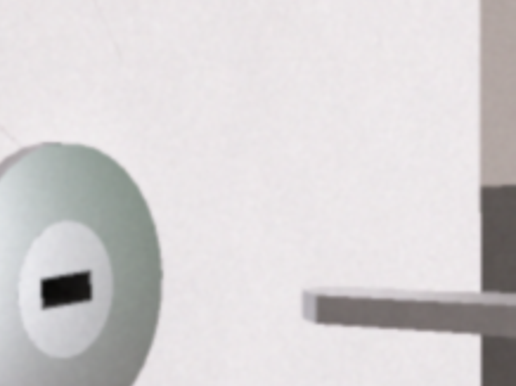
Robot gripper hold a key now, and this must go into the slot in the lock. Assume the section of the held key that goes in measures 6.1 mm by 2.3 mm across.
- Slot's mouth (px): x=66, y=289
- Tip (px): x=309, y=302
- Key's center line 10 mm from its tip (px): x=414, y=308
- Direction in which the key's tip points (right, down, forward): [-0.63, -0.12, 0.77]
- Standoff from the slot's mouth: 26.7 mm
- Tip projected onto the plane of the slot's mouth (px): x=65, y=288
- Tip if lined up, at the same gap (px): x=309, y=304
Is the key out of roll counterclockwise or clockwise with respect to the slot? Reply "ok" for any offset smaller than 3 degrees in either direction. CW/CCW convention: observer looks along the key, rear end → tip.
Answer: ok
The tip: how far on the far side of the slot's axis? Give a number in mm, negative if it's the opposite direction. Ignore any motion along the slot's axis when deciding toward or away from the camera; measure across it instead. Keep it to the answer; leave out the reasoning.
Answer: -0.1
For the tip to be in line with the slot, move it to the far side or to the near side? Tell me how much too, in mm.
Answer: 0.1 mm to the far side
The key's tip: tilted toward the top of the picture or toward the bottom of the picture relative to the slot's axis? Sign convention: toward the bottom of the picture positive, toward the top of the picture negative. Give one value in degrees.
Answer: 0
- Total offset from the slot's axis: 0.1 mm
